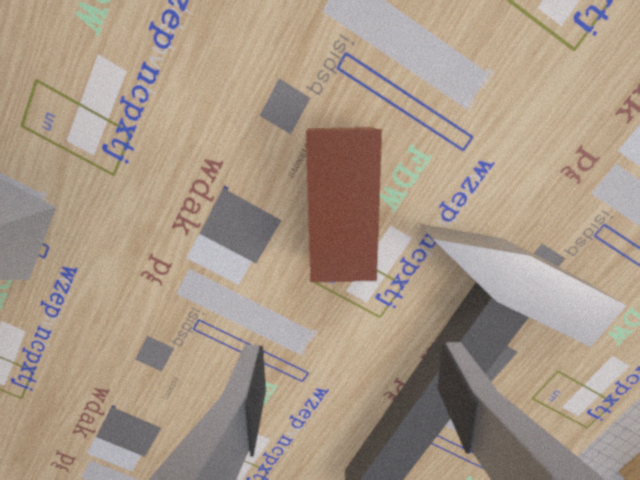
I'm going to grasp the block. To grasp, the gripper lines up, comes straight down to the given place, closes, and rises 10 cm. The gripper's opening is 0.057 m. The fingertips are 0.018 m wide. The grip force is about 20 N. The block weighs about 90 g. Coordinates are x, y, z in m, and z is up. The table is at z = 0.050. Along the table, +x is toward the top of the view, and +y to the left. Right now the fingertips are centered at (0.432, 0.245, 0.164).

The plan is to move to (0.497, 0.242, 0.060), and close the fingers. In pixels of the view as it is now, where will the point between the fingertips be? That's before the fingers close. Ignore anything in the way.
(344, 141)

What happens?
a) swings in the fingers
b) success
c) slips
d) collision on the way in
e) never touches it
b
